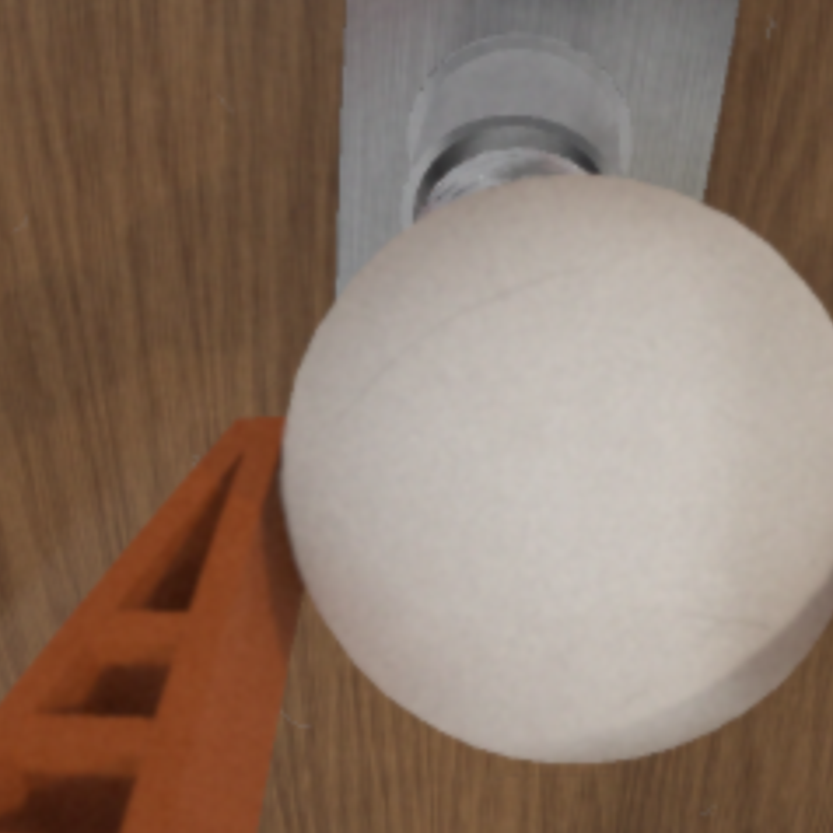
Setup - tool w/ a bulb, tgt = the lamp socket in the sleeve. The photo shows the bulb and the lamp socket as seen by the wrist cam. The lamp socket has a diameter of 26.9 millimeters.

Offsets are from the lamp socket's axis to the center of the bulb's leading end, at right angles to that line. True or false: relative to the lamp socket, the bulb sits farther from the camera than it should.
False

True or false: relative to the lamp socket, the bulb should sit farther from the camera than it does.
True

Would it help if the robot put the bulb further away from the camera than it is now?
Yes

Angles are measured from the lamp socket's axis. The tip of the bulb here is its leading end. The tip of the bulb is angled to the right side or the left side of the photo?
It is angled to the left side.

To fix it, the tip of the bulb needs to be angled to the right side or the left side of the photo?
It needs to be angled to the right side.

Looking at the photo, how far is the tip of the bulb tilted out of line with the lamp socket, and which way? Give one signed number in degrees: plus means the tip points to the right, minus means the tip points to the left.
-6.6°

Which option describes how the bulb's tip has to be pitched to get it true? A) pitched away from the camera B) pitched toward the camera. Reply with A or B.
B

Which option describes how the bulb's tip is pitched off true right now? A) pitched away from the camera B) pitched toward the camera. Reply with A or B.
A

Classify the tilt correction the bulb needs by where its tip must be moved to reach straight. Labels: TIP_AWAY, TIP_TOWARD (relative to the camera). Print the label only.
TIP_TOWARD
